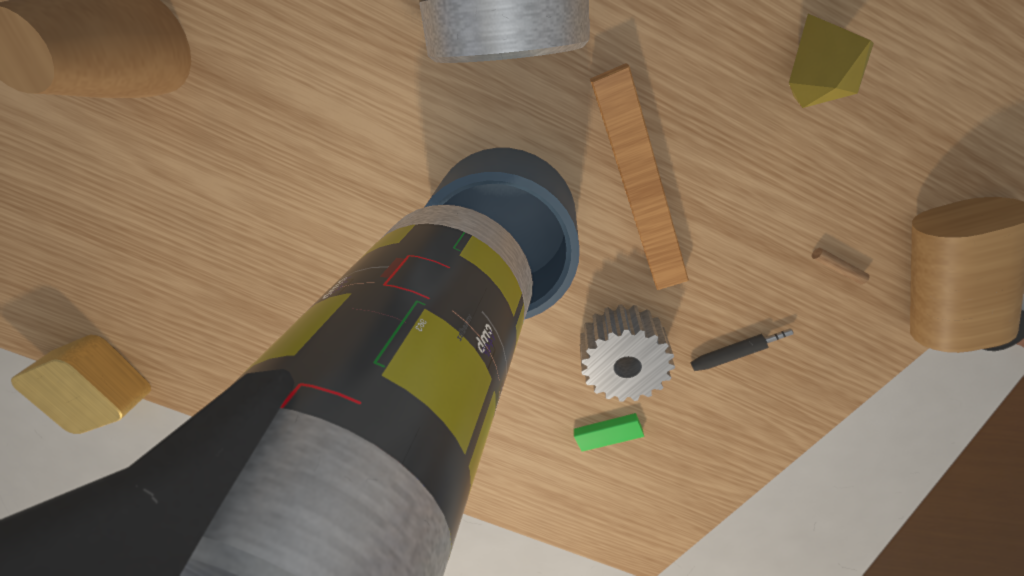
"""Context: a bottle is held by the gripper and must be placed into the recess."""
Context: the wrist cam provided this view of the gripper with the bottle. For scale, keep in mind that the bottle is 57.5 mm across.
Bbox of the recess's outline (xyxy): [427, 185, 566, 312]
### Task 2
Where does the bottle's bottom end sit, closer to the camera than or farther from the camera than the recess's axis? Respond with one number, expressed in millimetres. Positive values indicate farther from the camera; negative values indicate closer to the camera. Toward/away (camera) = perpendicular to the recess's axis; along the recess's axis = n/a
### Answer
-0.1
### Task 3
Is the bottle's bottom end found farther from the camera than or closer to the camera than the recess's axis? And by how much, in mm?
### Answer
Closer, 0.1 mm
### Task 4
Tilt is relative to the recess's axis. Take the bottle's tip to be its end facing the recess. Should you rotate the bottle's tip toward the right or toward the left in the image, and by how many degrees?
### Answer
Toward the left, 6°
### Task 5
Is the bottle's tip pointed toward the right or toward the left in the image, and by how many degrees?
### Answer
Toward the right, 6°
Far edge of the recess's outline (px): (477, 309)
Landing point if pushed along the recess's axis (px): (468, 245)
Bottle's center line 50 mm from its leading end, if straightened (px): (424, 361)
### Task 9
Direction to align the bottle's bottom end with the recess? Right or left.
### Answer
Right
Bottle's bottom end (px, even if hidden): (456, 276)
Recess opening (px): (495, 253)
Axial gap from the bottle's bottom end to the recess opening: 27.4 mm
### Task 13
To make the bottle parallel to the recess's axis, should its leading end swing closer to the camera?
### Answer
No
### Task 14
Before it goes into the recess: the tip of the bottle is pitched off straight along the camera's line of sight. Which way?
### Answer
Toward the lens
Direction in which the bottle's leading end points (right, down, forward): [0.20, -0.51, 0.84]
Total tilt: 7°
